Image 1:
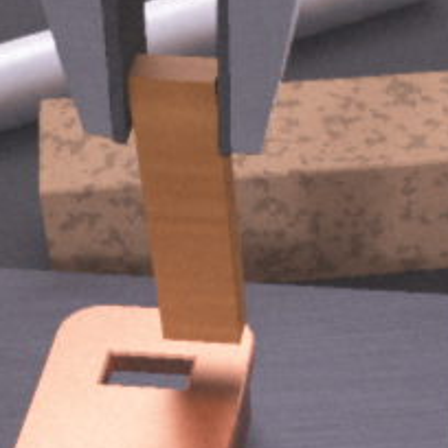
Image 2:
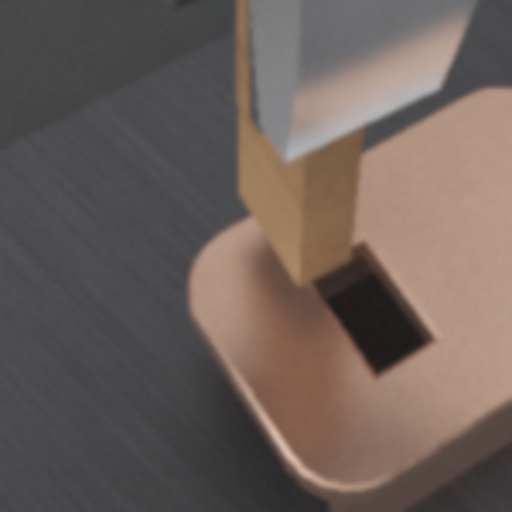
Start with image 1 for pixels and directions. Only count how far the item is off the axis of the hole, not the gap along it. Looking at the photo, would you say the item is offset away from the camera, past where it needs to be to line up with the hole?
Yes
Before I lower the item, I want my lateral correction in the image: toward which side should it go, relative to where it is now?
The left.
